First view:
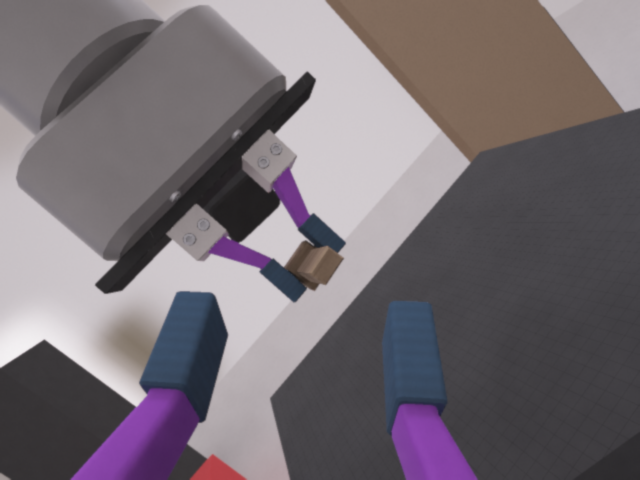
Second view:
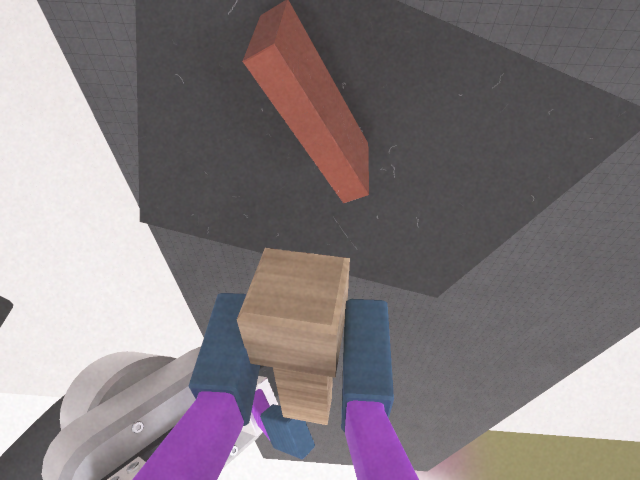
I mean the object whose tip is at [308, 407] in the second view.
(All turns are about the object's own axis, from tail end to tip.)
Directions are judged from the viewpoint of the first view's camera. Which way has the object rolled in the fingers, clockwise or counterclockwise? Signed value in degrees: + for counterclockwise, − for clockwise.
6
